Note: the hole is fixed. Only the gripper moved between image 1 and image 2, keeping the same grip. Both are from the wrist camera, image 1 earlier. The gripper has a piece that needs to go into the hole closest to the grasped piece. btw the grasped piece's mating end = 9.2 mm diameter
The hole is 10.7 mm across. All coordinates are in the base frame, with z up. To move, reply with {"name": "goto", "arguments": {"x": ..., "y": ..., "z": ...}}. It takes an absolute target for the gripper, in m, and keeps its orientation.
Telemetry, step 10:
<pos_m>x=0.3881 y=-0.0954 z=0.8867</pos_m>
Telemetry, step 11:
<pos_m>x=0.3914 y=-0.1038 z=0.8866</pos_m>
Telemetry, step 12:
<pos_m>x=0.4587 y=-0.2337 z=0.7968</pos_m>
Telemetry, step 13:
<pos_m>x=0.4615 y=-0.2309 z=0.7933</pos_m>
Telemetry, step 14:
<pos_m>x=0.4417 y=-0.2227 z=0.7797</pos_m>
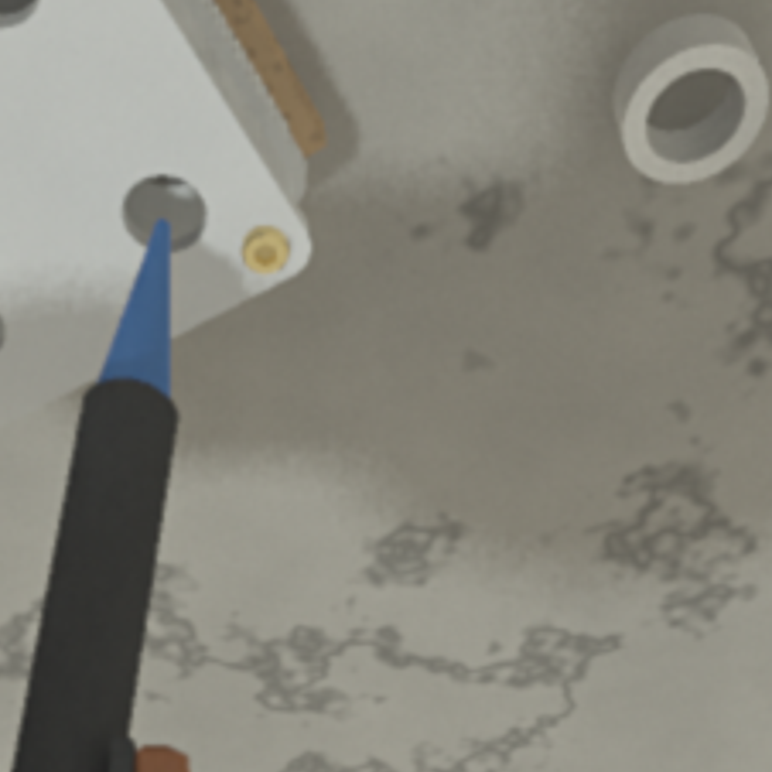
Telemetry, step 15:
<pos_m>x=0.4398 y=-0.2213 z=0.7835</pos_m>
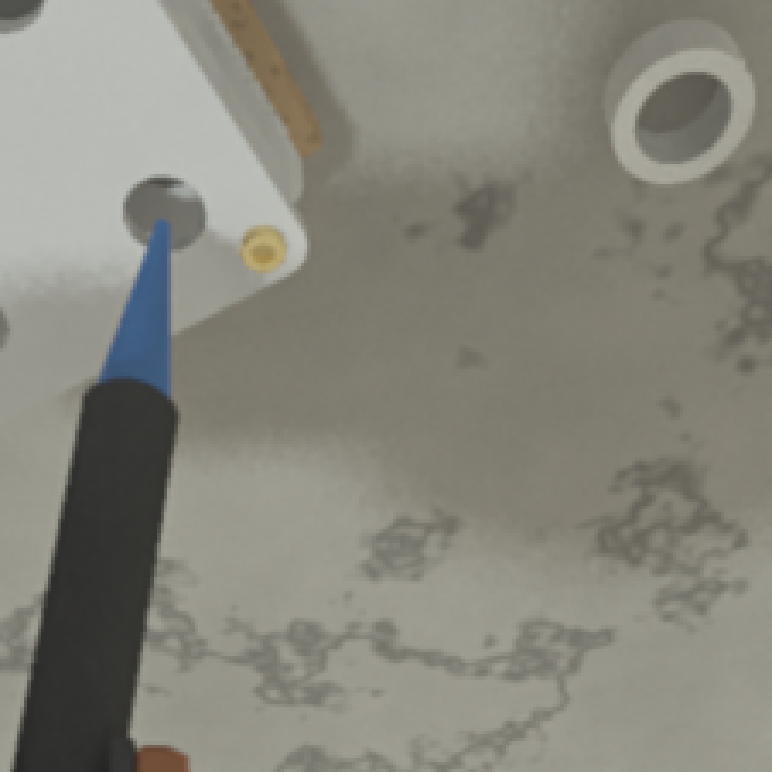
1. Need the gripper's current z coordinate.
0.7835
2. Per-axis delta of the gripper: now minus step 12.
x=-0.0189 y=0.0124 z=-0.0133
